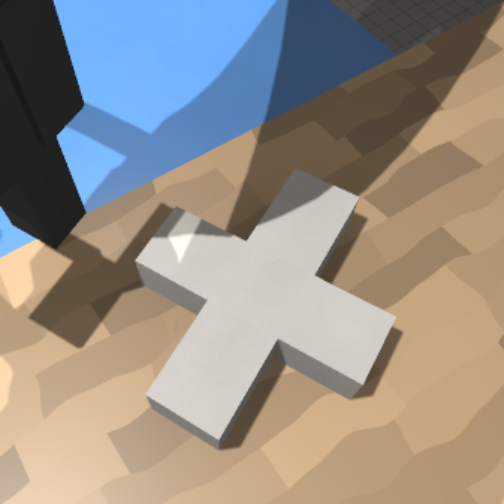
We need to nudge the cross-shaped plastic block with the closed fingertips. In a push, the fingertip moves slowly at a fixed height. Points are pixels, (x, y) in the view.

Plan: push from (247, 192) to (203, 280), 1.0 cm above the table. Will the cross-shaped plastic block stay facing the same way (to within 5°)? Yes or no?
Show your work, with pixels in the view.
In the view, it goes mostly down.
The center of mass is at (259, 299).
The push's line passes left of the center of mass.
Pushing down, left of the center of mass, turns it counterclockwise.
Answer: No
